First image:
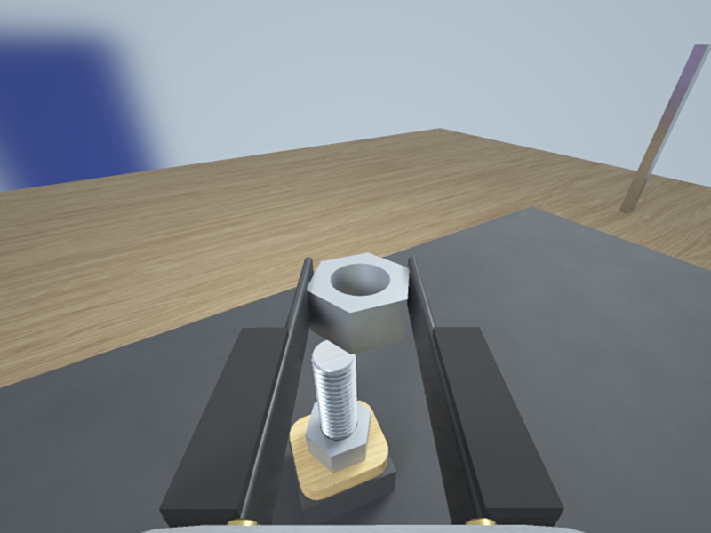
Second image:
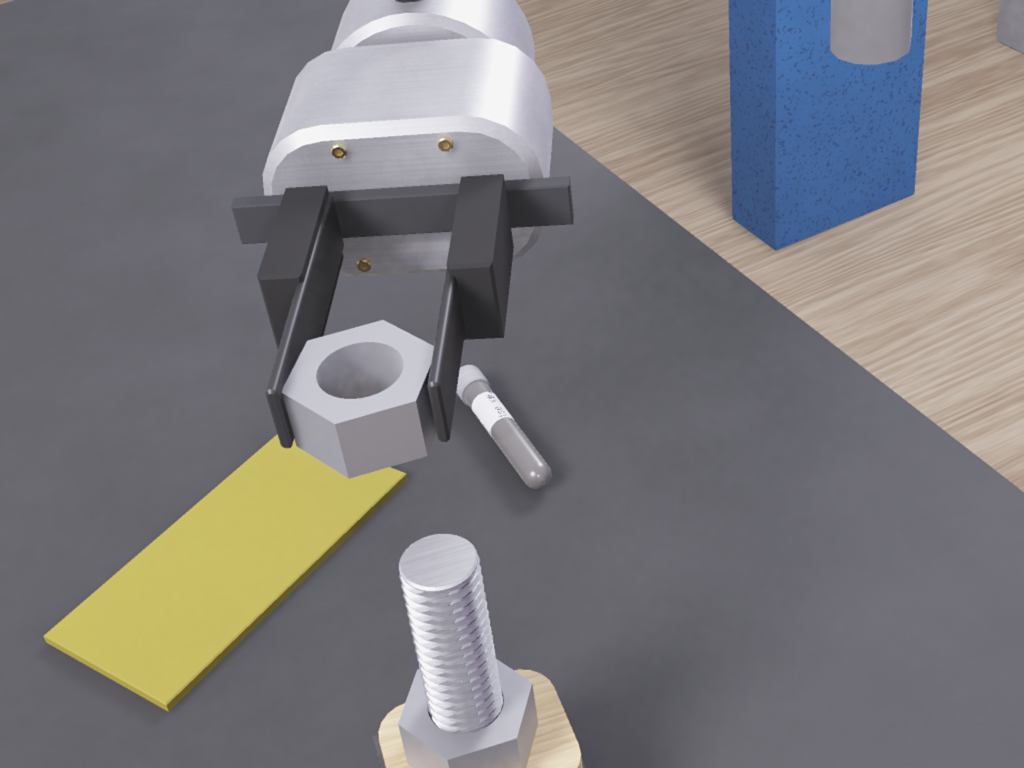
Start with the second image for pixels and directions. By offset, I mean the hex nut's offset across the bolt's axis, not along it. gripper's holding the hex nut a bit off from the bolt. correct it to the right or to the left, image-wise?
to the right
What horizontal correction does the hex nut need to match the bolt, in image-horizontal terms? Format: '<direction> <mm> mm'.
right 10.5 mm
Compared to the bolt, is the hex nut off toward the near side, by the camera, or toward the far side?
Toward the far side, 18.6 mm.
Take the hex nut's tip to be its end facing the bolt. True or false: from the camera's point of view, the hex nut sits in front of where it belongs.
False
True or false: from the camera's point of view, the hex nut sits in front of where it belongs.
False
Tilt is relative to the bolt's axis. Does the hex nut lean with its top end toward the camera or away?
toward
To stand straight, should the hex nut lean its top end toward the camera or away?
away
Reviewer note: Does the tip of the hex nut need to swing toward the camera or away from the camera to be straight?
The tip needs to swing 2° toward the camera.
